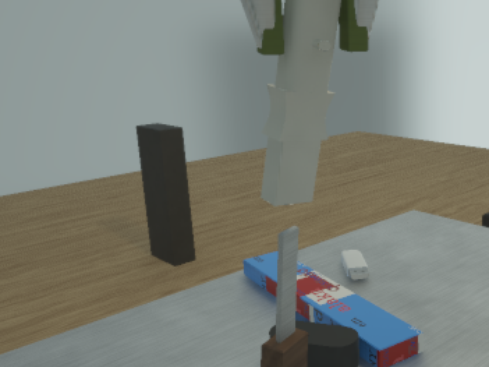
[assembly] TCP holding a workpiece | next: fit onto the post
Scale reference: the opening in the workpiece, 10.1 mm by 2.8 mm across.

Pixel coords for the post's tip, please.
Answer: (288, 229)
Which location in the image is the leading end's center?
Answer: (286, 199)
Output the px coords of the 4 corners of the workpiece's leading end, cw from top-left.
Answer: (259, 197), (297, 193), (313, 201), (274, 206)
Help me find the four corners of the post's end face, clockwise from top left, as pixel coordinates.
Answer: (280, 232), (294, 225), (296, 226), (283, 233)
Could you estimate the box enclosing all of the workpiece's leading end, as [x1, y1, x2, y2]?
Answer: [259, 193, 313, 206]
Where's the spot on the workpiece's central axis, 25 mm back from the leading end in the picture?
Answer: (295, 132)
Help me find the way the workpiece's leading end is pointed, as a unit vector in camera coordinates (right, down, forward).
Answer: [-0.17, 0.95, 0.27]
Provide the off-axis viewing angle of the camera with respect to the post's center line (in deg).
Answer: 68
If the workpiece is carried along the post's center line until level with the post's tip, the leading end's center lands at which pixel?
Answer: (285, 230)
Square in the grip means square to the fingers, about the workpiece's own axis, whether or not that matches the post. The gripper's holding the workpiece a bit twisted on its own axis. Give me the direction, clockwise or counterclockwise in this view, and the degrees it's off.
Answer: Counterclockwise, 22°
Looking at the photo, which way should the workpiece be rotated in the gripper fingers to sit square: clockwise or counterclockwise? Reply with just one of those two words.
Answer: clockwise
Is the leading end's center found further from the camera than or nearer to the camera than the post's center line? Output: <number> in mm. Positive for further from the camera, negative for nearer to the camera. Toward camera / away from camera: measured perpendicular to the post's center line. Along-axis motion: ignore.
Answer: -1.4
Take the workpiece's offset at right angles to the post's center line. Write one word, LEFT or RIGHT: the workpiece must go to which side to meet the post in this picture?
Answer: RIGHT
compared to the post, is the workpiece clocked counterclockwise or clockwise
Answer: clockwise
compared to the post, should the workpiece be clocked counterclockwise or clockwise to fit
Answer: counterclockwise
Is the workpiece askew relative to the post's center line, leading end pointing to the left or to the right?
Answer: Left
